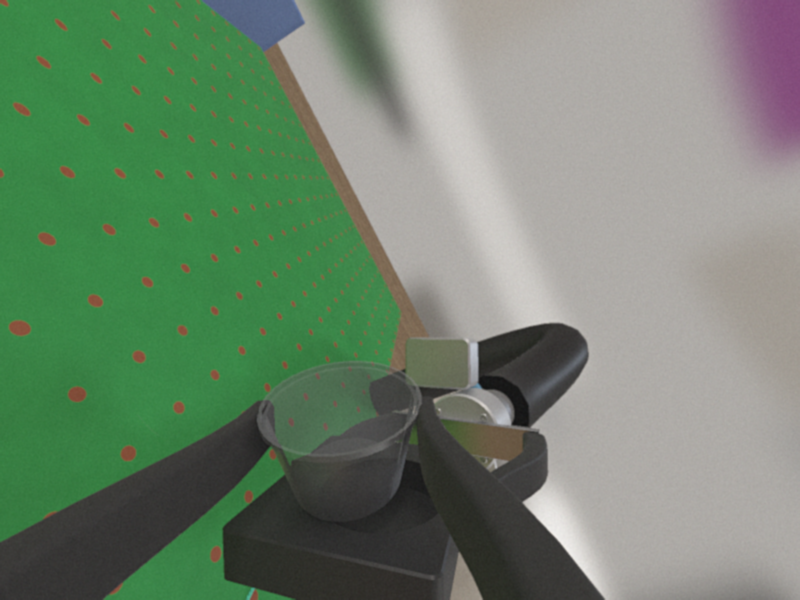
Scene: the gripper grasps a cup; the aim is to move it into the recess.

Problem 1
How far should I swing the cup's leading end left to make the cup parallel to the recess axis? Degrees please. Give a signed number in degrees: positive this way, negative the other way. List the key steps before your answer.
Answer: Leading end at (348, 474)
30 mm back along its center line: (342, 405)
If it were straight, that would be at (346, 395)
The difference has a component of 3.2 px left
At about 2.79 px/mm, that's 3.2 / 2.79 = 1.1 mm
Its rear end leans asin(1.1 / 30) = 2° that way, so its leading end points right
Answer: 2

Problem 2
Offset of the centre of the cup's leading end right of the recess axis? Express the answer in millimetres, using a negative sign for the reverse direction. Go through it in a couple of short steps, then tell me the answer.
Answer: Leading end at (348, 474), recess at (383, 489)
Gap along the axis ≈ 7.3 mm
Pushed straight in, it lands at (349, 493)
Its miss has a component of 34.8 px left
Scale that way ≈ 2.64 px/mm
Offset = 34.8 / 2.64 = 13.2 mm
Answer: -13.2

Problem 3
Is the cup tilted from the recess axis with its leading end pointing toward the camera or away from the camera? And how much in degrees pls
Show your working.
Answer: If it were straight, the cup would be seen about 62° from end-on
It's seen about 47° from end-on
Its rear end leans 62 - 47 = 15° toward the camera, so its leading end points away from the camera
Answer: Away, 15°
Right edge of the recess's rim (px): (446, 484)
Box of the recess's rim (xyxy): [318, 458, 448, 533]
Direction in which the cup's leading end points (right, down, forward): [0.03, 0.95, 0.31]
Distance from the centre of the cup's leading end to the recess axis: 13.2 mm
